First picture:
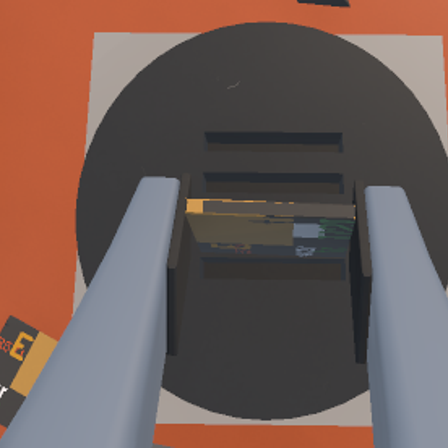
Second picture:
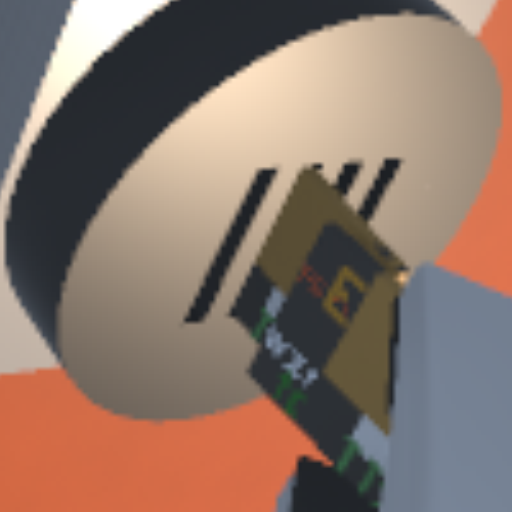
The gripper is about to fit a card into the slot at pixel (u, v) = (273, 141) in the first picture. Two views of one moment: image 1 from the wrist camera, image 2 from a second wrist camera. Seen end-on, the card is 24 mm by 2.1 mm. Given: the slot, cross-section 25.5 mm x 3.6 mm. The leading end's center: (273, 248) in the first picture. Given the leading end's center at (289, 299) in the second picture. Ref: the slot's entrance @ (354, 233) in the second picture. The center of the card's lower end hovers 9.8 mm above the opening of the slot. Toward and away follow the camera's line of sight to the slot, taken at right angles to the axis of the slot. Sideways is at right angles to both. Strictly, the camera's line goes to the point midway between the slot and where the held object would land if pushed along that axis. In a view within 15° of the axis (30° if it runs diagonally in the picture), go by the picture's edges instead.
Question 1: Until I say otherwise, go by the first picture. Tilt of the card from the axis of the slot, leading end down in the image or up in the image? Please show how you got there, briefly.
Leading end at (273, 248)
30 mm back along its center line: (270, 211)
If it were straight, that would be at (274, 231)
The difference has a component of 19.5 px up in the image
At about 7.35 px/mm, that's 19.5 / 7.35 = 2.7 mm
Its tail end leans asin(2.7 / 30) = 5° that way, so its leading end points down in the image
Answer: Down

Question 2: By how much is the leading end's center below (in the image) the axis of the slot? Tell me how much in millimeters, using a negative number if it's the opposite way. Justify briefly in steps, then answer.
Leading end at (273, 248), slot at (273, 141)
Gap along the axis ≈ 9.8 mm
Pushed straight in, it lands at (272, 253)
Its miss has a component of 111.1 px down in the image
Scale that way ≈ 5.78 px/mm
Offset = 111.1 / 5.78 = 19.2 mm
Answer: 19.2

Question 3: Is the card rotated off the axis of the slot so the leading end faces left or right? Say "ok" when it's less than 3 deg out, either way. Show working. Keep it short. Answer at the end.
Leading end at (273, 248)
30 mm back along its center line: (270, 211)
If it were straight, that would be at (274, 231)
The difference has a component of 3.7 px left
At about 7.03 px/mm, that's 3.7 / 7.03 = 0.5 mm
Its tail end leans asin(0.5 / 30) = 1° that way, so its leading end points right
Answer: ok

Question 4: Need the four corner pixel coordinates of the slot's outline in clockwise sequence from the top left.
(204, 131), (342, 132), (343, 152), (203, 151)

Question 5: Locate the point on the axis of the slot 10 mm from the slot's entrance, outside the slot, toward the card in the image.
(273, 132)

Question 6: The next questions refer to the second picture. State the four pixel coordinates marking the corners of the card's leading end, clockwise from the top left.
(323, 223), (335, 221), (256, 369), (245, 372)

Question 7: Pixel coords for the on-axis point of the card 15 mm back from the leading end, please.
(370, 380)

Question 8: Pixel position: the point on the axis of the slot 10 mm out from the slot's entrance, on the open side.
(399, 282)

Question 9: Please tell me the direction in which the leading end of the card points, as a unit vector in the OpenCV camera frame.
[-0.66, -0.52, 0.54]

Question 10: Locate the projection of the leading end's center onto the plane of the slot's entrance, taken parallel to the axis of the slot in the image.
(245, 246)

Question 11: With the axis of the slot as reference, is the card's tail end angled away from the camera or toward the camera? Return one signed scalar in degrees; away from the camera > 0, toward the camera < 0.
3

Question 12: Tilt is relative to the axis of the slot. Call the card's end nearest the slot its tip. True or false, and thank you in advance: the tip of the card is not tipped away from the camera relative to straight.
True
